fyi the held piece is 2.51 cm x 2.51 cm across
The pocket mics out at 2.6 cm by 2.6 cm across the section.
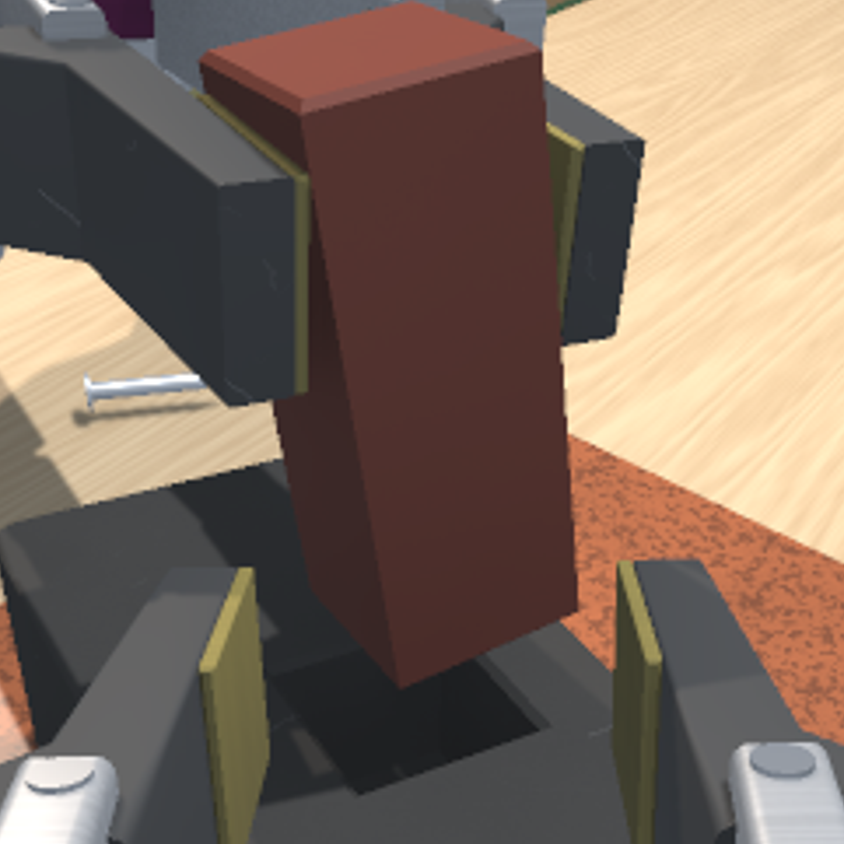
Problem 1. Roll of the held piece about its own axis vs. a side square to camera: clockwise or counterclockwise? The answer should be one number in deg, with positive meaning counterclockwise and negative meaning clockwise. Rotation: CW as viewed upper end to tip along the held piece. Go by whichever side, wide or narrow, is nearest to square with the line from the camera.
+24

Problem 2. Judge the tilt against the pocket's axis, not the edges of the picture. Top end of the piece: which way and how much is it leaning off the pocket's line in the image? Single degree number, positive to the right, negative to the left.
-8°

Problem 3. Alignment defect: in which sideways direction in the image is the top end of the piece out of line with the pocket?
Left

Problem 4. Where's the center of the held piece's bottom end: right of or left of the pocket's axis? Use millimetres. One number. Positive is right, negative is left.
+4.8

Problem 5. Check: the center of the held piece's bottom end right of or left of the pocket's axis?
right

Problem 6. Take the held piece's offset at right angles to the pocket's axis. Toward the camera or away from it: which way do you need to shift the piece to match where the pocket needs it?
Toward

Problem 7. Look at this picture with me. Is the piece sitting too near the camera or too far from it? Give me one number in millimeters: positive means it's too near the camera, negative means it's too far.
-2.5 mm
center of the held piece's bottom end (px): (442, 606)
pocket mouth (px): (404, 696)
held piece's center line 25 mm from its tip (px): (417, 431)
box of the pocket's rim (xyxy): [271, 616, 540, 789]
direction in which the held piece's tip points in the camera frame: [0.10, 0.78, 0.62]
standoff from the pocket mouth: 12.9 mm
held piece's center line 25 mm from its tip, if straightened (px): (447, 430)
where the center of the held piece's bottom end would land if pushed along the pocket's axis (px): (440, 684)
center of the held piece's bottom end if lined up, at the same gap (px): (404, 617)
